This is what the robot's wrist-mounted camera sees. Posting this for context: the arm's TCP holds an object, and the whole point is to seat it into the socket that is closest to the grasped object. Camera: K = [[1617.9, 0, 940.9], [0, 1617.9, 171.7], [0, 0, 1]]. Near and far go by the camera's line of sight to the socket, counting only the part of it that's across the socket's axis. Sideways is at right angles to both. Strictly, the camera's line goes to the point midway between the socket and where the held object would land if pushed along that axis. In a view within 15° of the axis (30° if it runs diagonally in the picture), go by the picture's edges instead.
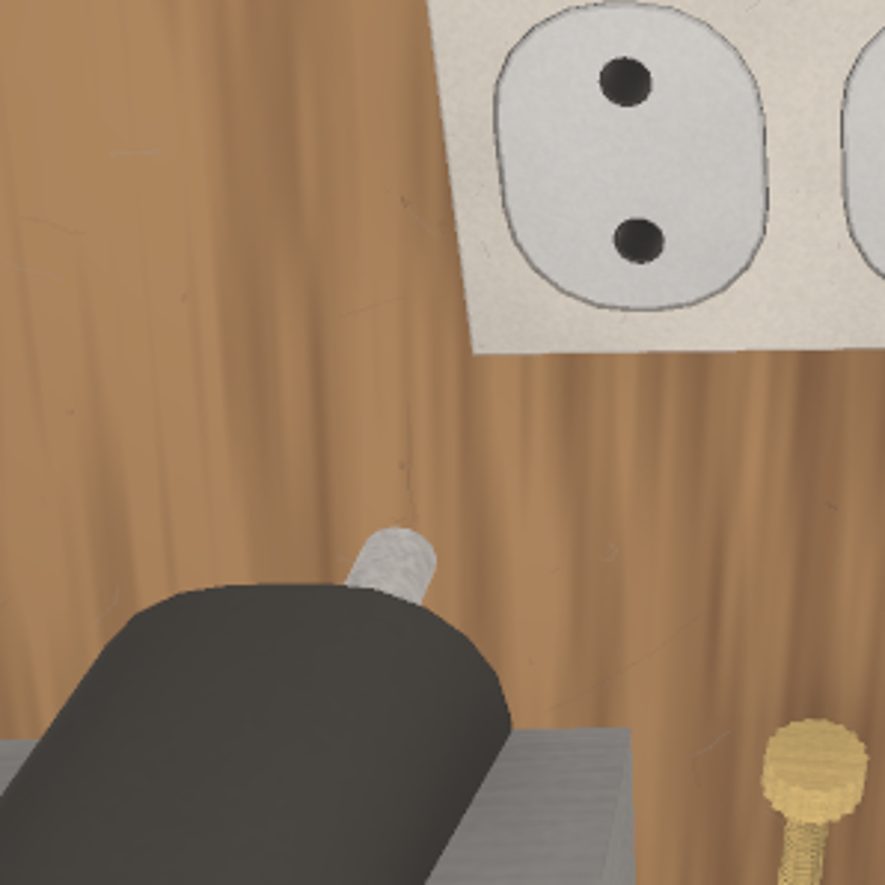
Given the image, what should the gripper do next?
It's lined up and straight, so guide it straight in.
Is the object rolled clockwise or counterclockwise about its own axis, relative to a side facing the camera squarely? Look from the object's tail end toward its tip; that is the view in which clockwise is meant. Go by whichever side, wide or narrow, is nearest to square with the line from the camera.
Counterclockwise
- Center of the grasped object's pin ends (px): [421, 680]
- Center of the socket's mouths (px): [632, 163]
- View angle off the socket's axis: 23.9 degrees
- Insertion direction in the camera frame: [-0.02, -0.38, 0.92]
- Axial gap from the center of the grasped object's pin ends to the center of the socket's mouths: 85.4 mm
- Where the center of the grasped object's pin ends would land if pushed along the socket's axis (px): [632, 162]
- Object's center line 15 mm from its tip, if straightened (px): [345, 868]
